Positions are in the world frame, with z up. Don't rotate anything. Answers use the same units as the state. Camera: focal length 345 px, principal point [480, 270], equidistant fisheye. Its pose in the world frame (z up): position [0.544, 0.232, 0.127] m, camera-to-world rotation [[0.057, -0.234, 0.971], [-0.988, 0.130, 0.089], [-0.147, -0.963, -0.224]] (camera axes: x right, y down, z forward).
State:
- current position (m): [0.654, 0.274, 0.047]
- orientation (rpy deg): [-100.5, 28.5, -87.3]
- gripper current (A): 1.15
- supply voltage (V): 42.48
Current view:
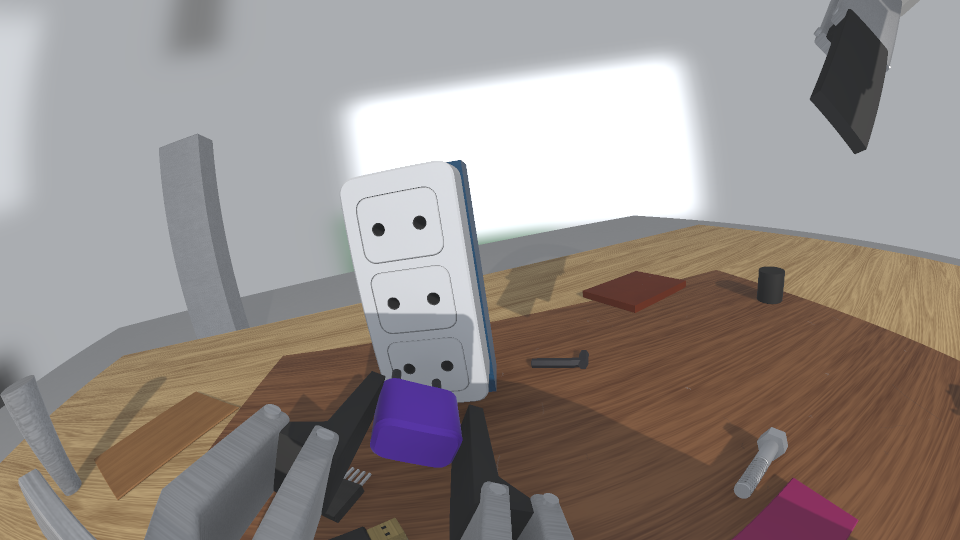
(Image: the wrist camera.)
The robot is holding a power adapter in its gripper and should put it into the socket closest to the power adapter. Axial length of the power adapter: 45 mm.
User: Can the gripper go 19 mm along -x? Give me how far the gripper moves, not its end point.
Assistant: [-0.019, 0.000, 0.000]
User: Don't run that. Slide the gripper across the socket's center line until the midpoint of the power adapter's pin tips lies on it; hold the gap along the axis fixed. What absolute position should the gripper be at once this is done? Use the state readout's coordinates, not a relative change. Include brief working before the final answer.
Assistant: Now at [0.654, 0.274, 0.047]
Move by [0.000, -0.004, 0.000]
x: 0.654 + 0.000 = 0.654
y: 0.274 - 0.004 = 0.270
z: 0.047 + 0.000 = 0.047
Final answer: [0.654, 0.270, 0.047]
